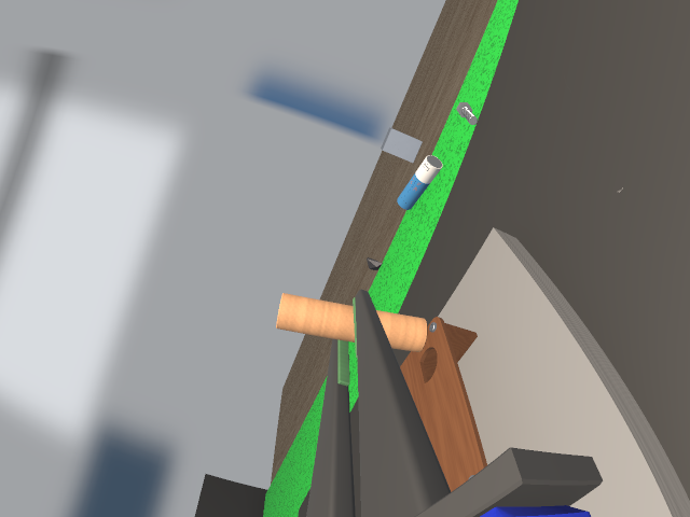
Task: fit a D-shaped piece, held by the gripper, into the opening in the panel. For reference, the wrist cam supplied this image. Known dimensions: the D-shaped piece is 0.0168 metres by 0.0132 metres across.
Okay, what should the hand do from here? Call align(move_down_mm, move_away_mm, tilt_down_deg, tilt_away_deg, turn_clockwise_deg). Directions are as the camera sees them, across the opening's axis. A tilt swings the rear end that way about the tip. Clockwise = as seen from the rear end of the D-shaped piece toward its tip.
align(12.6, -9.9, -7, -6, 1)
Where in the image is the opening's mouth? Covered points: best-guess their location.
[427, 365]
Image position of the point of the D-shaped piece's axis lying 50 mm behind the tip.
[317, 318]
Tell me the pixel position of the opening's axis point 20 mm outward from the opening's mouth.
[387, 354]
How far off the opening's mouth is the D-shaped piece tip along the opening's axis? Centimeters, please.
0.24 cm
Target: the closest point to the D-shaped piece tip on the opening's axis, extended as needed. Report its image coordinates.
[422, 364]
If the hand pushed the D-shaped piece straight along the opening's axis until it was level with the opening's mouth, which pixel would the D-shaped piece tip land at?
[425, 336]
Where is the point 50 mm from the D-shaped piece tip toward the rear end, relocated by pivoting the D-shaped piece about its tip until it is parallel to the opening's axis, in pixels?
[321, 305]
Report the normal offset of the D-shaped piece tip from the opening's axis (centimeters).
1.60 cm
